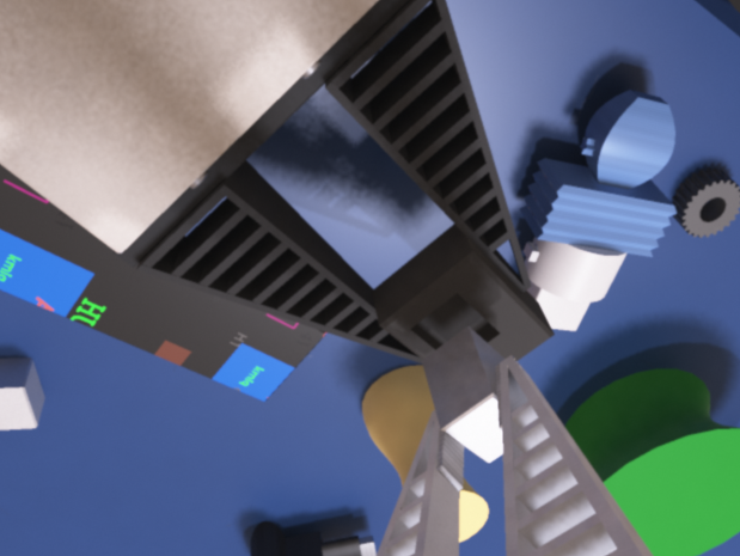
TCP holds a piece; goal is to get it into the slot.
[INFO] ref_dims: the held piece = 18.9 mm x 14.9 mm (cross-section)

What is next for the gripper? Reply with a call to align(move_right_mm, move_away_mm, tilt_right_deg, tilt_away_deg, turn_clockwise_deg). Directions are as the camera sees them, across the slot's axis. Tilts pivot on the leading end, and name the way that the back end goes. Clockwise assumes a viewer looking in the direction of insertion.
align(0.0, 0.0, 0, 0, 0)
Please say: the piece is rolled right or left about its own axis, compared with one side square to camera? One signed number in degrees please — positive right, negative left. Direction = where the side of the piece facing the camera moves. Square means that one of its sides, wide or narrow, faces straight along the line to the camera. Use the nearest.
-23.1
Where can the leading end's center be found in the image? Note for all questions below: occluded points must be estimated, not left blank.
(466, 360)
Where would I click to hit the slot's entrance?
(456, 331)
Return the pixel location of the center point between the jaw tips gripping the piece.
(479, 393)
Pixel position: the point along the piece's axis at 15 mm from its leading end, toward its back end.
(480, 402)
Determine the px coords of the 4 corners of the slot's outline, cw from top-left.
(410, 329), (457, 292), (500, 333), (455, 366)
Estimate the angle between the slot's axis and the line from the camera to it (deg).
41.8 deg
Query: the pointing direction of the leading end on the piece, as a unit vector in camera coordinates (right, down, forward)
[-0.21, -0.68, 0.70]
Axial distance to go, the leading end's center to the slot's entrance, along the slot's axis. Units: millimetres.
12 mm
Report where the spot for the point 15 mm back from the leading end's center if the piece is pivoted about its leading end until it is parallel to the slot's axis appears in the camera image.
(480, 402)
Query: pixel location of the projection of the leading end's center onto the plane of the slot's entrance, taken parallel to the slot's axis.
(456, 331)
